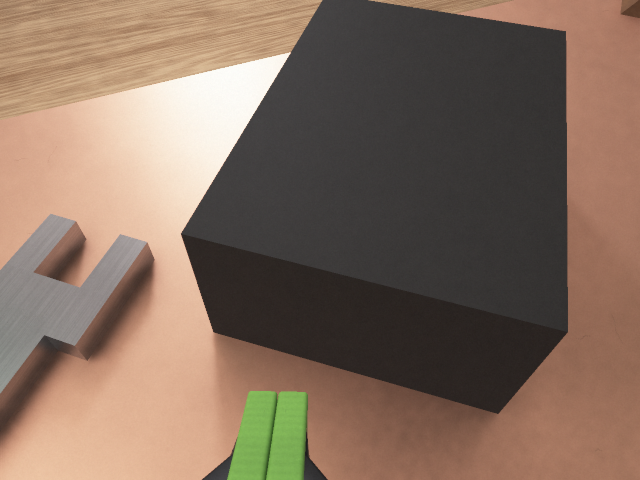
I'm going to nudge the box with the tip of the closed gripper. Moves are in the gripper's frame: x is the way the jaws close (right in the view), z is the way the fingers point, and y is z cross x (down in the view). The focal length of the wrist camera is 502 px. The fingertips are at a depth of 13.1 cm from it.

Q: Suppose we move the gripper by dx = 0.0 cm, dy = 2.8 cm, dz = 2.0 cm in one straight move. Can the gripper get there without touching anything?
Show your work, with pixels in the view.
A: Path of the gripper's tip: [278, 420] to [284, 456]
Height above the table: 5.7 cm to 2.3 cm
Nothing is in the way.
Answer: Yes

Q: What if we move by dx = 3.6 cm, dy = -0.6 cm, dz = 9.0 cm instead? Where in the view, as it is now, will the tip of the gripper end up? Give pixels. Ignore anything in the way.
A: [380, 278]

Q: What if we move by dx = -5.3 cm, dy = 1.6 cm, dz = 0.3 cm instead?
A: [88, 459]
